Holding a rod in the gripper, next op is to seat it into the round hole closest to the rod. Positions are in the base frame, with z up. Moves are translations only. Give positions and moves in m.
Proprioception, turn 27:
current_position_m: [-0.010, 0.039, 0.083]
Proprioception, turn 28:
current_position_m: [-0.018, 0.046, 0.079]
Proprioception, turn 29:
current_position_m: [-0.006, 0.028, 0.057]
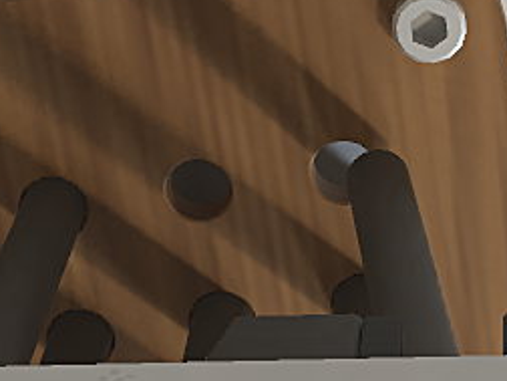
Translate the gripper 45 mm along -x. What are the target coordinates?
[-0.051, 0.028, 0.057]
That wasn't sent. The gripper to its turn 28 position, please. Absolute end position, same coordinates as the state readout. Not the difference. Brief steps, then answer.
Now at [-0.006, 0.028, 0.057]
Move by [-0.012, 0.018, 0.022]
x: -0.006 - 0.012 = -0.018
y: 0.028 + 0.018 = 0.046
z: 0.057 + 0.022 = 0.079
Answer: [-0.018, 0.046, 0.079]
